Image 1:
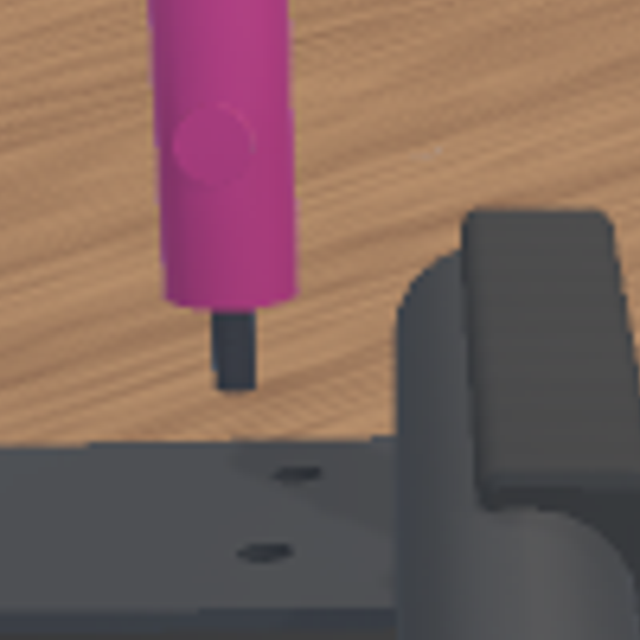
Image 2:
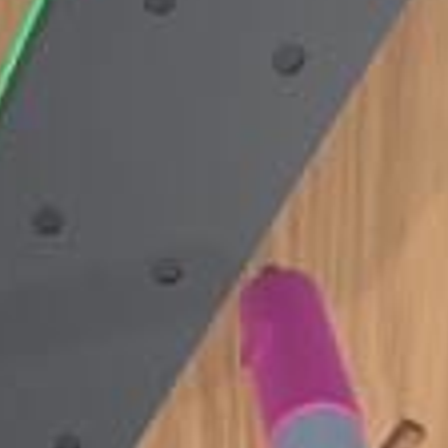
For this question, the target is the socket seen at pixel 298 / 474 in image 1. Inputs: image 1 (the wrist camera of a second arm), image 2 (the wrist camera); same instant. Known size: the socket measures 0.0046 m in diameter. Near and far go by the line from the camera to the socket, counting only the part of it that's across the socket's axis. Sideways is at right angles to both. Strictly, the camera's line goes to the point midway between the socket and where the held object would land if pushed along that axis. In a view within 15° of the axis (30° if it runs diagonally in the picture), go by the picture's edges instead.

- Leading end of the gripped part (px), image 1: [235, 387]
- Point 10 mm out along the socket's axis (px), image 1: [290, 362]
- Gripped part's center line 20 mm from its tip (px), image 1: [225, 170]
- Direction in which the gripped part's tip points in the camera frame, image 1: [0.02, 0.94, 0.34]
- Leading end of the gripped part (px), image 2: [271, 276]
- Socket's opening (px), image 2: [167, 270]
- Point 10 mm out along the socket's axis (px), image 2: [174, 302]
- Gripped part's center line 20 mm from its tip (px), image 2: [290, 347]
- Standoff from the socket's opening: 4.2 mm
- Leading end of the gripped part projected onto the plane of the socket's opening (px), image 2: [266, 263]
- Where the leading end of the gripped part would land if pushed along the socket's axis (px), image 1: [238, 431]

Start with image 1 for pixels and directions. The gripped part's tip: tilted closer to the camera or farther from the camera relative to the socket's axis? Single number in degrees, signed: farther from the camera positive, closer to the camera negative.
+1

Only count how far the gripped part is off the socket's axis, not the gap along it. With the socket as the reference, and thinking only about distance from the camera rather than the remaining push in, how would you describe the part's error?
Further from the camera than the target

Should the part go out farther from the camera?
No

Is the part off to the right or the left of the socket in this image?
The left

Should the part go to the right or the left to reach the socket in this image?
The right
